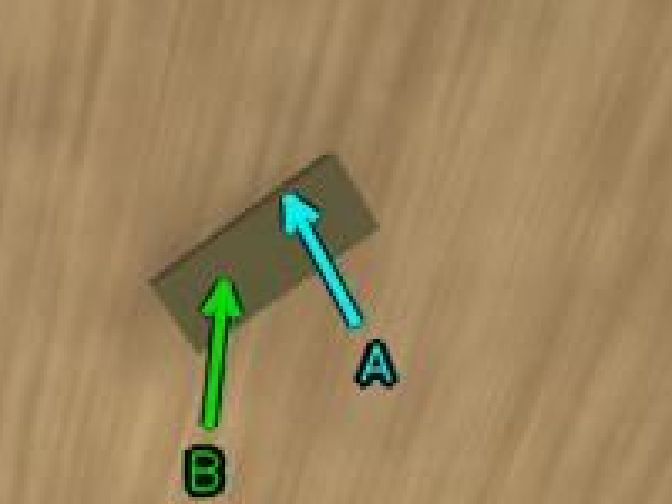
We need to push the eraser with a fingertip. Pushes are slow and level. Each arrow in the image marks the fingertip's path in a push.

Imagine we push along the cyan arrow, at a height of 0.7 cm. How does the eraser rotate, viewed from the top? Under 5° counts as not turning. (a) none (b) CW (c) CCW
c
